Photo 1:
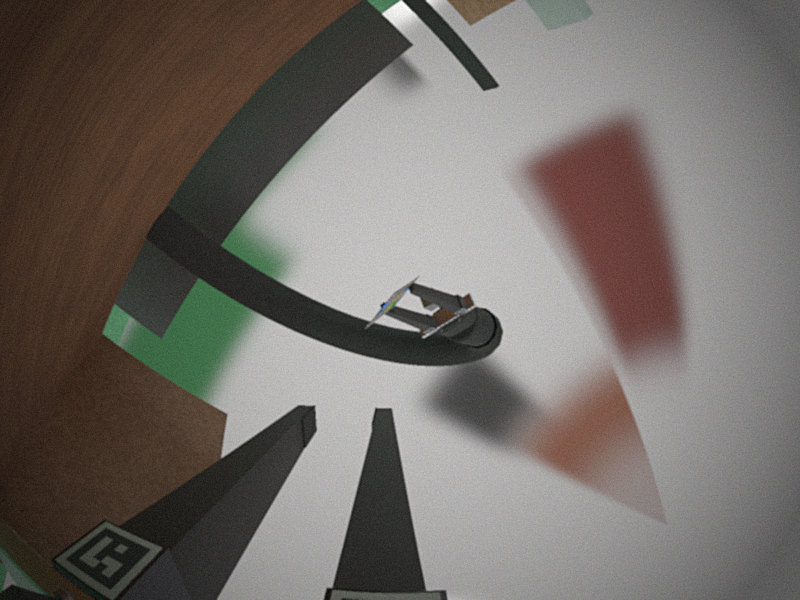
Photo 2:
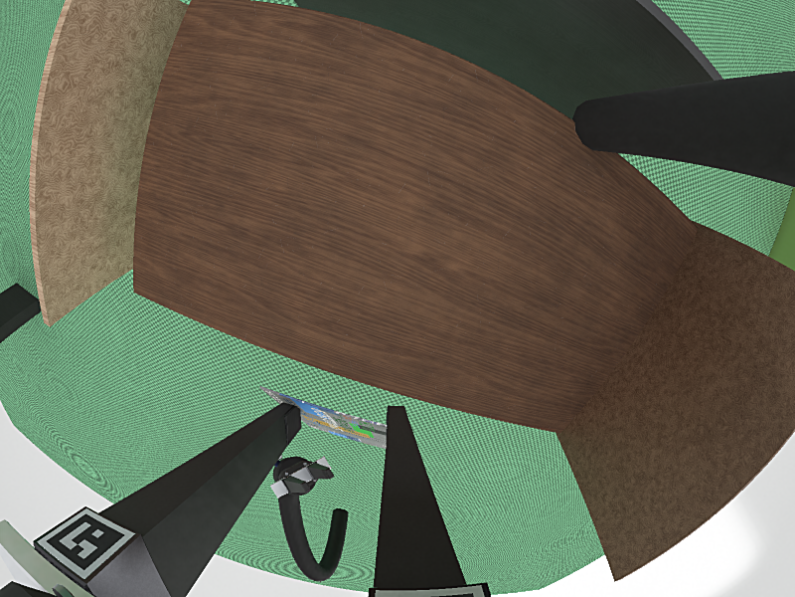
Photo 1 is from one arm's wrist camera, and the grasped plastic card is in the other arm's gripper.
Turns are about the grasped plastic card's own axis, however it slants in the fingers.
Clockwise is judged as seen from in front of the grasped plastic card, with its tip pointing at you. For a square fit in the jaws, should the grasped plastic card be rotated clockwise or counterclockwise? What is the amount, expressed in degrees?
14° clockwise

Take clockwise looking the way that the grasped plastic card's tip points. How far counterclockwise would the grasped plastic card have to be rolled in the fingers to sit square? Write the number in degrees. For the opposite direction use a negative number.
14
